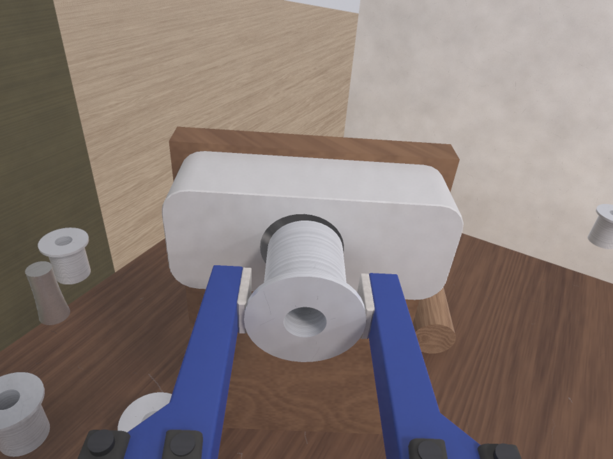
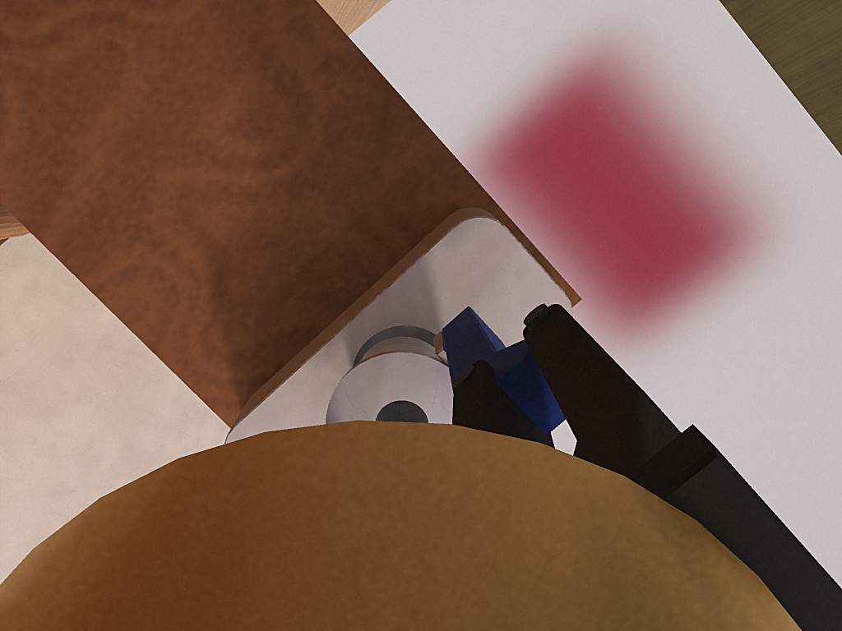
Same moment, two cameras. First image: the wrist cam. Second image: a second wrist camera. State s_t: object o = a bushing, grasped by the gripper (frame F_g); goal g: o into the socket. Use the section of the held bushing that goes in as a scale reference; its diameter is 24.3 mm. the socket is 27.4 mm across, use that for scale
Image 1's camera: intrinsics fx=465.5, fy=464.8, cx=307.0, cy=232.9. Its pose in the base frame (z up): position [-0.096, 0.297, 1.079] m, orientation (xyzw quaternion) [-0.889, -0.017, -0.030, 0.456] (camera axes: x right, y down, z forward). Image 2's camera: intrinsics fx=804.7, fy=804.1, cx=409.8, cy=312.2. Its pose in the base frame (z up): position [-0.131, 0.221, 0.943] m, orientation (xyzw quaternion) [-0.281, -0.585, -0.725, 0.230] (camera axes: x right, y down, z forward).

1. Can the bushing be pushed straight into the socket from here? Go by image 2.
Yes. It's lined up and straight, so push it straight in.
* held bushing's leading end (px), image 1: (305, 251)
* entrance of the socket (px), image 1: (302, 249)
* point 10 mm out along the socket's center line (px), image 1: (301, 268)
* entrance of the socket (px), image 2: (405, 377)
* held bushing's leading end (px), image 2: (402, 383)
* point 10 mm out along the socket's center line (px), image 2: (405, 389)
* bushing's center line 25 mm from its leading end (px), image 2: (402, 416)
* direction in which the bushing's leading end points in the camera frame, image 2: [0.00, -0.21, 0.98]
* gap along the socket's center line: 1.6 mm
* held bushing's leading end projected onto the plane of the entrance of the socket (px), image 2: (402, 381)
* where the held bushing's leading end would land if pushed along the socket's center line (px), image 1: (305, 248)
